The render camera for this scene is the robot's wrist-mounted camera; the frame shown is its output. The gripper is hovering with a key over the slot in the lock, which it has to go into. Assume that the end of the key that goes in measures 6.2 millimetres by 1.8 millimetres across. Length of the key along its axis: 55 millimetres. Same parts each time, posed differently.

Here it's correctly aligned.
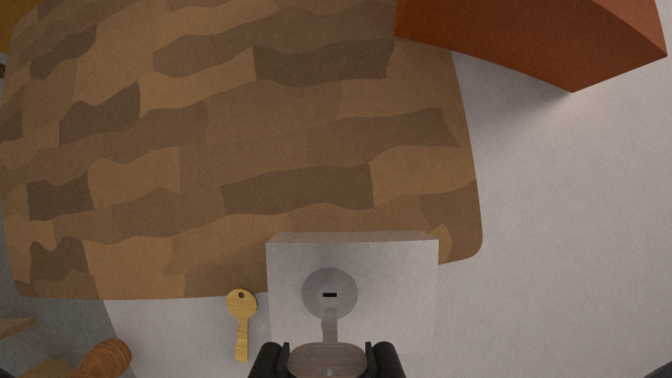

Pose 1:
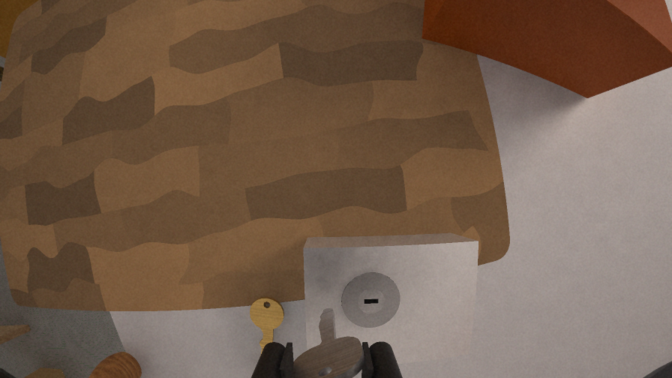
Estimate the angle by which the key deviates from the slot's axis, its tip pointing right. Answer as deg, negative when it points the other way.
0
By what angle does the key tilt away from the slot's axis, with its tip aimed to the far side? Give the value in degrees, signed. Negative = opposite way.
0
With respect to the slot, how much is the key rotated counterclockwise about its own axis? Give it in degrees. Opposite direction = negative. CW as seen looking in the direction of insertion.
+23
